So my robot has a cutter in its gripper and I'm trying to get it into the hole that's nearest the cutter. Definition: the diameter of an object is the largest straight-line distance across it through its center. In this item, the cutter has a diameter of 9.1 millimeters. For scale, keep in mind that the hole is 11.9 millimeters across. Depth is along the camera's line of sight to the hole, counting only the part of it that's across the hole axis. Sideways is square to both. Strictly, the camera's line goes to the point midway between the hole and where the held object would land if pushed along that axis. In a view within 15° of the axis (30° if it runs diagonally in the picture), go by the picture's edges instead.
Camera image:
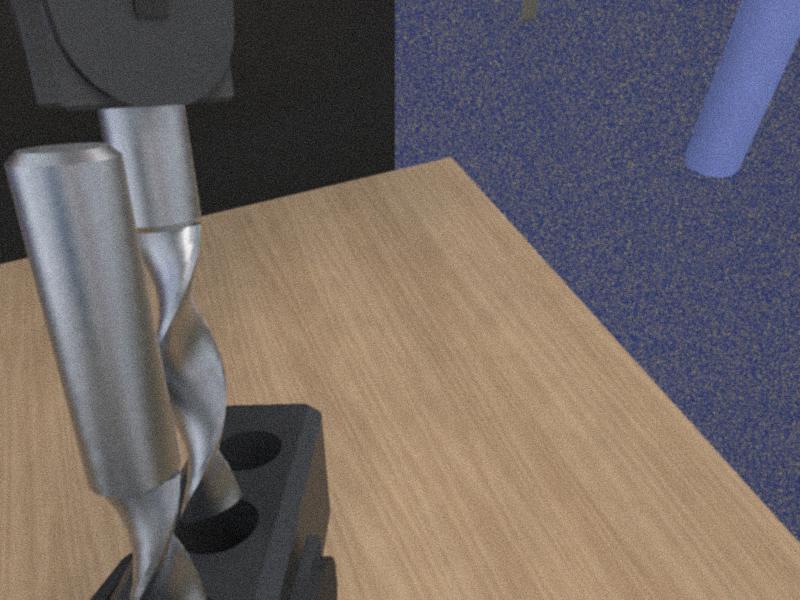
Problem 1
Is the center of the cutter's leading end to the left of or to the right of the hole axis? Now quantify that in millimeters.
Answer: 0.3 mm left

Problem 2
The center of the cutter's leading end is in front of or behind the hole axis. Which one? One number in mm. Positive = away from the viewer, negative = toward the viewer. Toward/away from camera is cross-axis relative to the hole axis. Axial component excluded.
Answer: -0.7

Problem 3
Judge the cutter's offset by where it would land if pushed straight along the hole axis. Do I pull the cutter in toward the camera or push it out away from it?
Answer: Push it out away from the camera, 0.7 mm.
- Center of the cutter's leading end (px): (211, 506)
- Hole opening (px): (217, 524)
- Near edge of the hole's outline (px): (222, 551)
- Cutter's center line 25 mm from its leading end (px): (183, 347)
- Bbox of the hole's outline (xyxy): [174, 497, 258, 554]
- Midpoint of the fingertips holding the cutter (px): (137, 103)
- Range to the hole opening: 9.8 cm
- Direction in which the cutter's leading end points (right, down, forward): [0.03, 0.93, 0.36]
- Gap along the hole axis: 3.8 mm
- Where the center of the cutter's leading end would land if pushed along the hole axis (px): (215, 528)
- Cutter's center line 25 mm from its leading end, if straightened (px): (183, 347)
